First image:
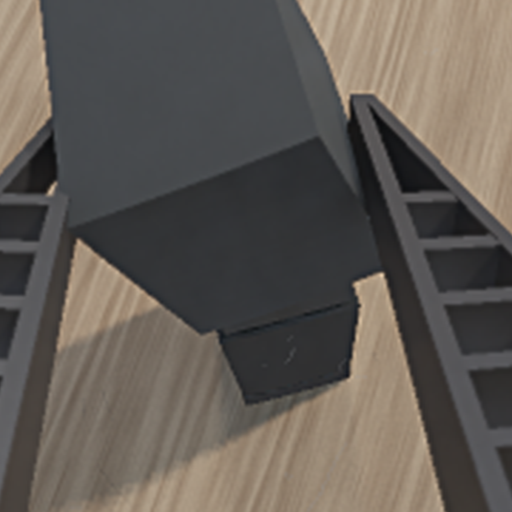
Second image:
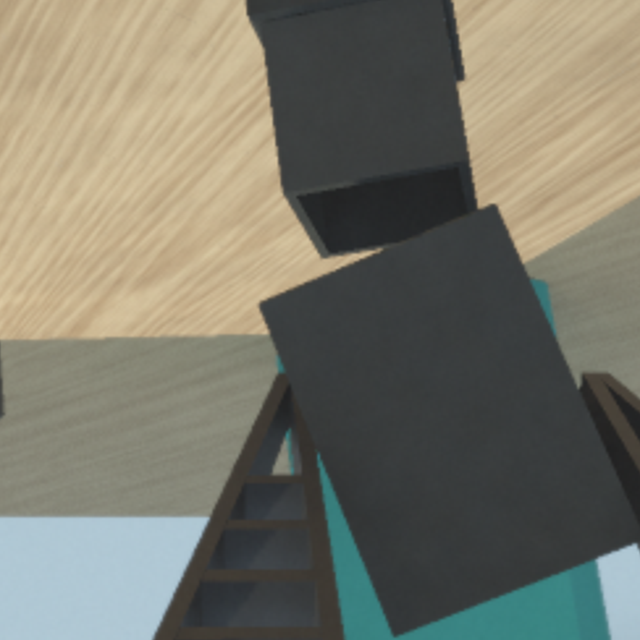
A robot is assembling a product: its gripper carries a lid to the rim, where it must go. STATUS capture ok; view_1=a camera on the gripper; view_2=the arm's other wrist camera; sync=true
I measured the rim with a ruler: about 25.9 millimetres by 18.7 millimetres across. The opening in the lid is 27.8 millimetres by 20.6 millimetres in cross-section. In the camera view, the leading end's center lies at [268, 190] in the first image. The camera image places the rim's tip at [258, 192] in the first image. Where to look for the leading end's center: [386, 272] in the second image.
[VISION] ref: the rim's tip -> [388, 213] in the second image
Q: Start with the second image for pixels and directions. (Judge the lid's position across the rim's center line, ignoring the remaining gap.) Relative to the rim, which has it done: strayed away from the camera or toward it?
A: toward

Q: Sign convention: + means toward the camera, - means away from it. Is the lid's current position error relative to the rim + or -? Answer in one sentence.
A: The error is +.

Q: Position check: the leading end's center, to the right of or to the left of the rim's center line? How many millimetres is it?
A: left, 1 mm

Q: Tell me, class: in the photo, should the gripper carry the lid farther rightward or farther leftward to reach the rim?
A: It should carry it farther rightward.

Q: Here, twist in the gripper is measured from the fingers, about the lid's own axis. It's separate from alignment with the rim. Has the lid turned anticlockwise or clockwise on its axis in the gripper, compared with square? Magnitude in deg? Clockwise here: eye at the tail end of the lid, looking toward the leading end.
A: anticlockwise, 12°

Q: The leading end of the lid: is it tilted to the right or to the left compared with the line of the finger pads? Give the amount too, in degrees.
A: left, 22°

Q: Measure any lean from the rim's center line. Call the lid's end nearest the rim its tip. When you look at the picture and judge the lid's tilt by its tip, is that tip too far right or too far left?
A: The tip is too far left.

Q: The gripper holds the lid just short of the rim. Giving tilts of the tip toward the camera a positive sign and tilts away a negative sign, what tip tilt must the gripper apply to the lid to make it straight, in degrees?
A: -7°

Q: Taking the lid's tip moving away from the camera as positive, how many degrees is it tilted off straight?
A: -7°
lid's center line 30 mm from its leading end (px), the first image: [173, 66]
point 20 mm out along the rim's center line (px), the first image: [248, 129]
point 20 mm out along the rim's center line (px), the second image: [416, 395]
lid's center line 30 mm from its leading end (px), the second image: [501, 542]
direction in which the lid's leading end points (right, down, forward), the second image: [-0.37, -0.91, 0.17]
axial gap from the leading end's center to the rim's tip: 7 mm
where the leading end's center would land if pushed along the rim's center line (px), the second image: [377, 207]
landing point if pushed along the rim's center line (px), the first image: [271, 209]
